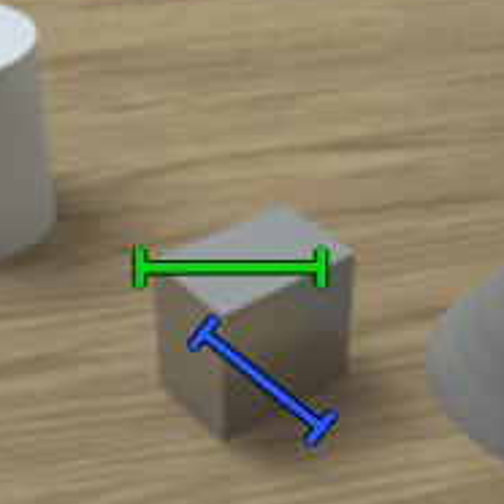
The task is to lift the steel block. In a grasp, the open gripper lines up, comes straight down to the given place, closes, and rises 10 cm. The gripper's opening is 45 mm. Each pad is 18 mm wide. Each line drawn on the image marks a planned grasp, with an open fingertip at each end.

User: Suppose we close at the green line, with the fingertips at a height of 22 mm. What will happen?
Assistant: A finger hits the steel block on the way in.
